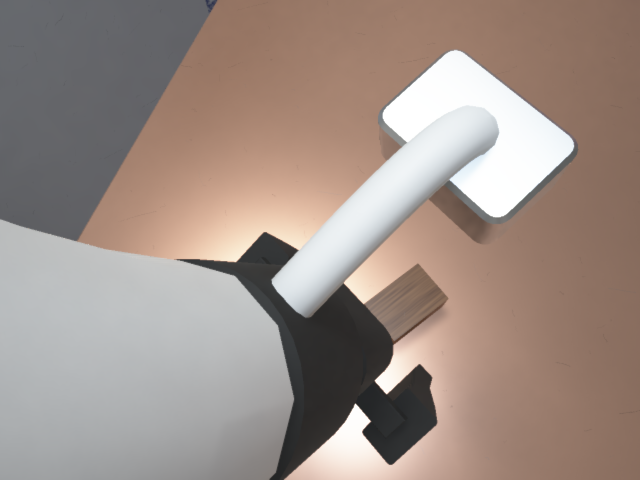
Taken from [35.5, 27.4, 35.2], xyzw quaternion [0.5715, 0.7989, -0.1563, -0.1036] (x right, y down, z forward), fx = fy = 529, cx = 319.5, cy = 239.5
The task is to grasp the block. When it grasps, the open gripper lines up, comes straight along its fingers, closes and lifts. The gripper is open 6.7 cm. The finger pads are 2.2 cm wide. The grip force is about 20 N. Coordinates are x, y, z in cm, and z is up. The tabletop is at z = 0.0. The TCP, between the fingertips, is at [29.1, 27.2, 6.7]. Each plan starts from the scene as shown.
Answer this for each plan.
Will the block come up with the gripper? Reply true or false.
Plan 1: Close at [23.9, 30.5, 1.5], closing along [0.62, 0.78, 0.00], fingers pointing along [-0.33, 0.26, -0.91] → true
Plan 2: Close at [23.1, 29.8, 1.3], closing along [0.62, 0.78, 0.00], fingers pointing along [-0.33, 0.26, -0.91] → true
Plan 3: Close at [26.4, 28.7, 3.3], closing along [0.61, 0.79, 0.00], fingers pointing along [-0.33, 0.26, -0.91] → false
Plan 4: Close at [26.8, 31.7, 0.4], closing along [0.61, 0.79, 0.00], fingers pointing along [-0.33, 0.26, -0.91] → false
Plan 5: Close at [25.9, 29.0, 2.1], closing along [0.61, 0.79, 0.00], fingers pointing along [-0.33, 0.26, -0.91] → true
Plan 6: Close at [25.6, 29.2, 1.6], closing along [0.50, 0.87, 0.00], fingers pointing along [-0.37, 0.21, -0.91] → true
